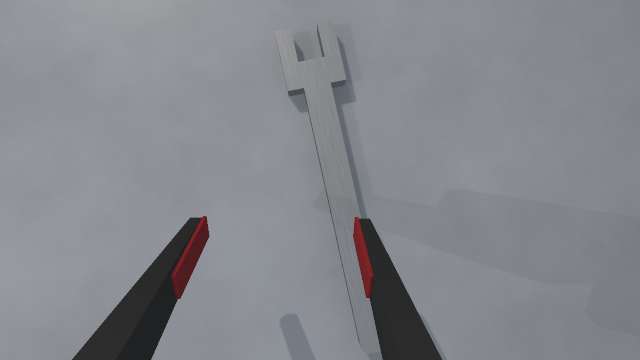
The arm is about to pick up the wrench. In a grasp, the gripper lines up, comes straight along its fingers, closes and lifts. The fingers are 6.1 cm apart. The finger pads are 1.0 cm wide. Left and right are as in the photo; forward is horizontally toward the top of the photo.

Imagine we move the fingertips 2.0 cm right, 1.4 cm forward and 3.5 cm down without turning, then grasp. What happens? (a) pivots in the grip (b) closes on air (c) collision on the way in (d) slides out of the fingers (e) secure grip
e

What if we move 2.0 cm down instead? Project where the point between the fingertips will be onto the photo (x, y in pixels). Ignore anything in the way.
(284, 223)

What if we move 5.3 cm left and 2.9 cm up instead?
(110, 233)

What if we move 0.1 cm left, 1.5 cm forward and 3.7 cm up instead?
(270, 187)

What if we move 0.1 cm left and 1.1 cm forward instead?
(278, 199)

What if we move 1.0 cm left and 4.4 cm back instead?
(255, 333)

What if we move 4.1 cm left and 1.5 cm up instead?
(167, 229)

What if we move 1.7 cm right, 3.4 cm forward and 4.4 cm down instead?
(317, 159)
